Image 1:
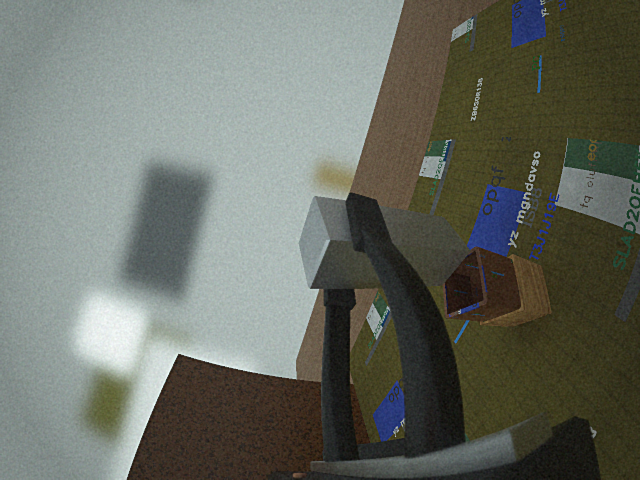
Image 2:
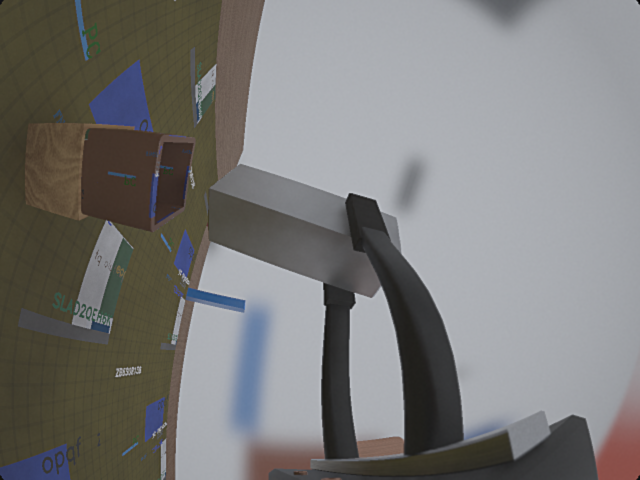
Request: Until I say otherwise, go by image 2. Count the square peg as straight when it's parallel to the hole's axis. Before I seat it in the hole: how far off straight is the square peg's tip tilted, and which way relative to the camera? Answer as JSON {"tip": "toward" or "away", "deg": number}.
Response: {"tip": "away", "deg": 11}

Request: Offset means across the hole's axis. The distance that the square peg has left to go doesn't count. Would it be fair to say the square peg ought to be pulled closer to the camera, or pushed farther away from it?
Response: pulled

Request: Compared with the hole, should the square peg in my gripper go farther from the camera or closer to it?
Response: It should go closer to the camera.

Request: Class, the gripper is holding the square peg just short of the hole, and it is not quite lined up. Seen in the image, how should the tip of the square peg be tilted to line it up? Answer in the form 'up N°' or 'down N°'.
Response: down 6°

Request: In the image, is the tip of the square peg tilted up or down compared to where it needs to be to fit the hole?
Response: up

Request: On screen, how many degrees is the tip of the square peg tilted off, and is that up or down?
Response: 6°, up

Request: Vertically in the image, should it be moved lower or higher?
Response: Higher

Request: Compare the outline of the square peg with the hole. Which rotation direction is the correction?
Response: Clockwise

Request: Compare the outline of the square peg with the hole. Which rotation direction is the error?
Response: Counterclockwise

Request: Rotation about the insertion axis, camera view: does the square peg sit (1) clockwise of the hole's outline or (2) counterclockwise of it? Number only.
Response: 2
